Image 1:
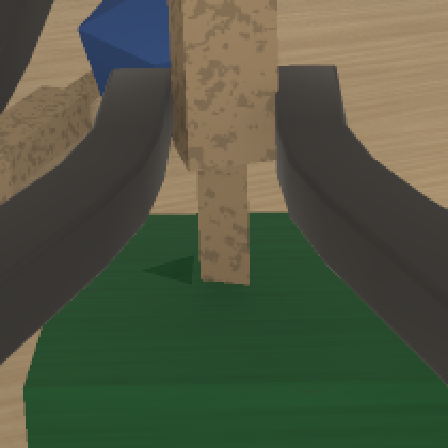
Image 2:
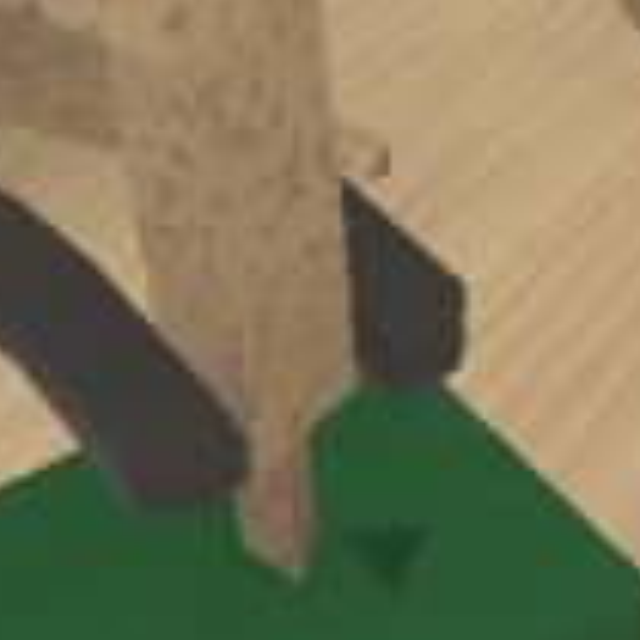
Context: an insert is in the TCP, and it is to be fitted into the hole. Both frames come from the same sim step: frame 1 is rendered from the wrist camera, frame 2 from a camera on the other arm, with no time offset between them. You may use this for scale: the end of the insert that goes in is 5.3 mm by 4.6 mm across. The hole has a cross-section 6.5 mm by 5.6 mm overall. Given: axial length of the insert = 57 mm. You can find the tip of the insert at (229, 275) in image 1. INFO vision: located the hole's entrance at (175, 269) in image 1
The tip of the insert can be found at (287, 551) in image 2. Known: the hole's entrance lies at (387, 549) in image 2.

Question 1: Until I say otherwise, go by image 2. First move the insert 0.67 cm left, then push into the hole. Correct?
Not yet. That move goes the wrong way. Twist the insert 16 deg clockwise, as seen from its top. Shift the insert 0.67 cm right. Then push it straight in.
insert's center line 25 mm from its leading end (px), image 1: (222, 49)
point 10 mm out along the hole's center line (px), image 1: (172, 184)
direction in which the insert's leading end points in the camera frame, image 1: [0.01, 0.96, 0.28]
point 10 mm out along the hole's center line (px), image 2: (378, 447)
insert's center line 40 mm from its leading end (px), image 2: (217, 56)
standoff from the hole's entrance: 0.09 cm
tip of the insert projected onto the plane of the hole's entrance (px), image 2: (289, 560)
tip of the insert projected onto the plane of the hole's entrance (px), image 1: (229, 283)
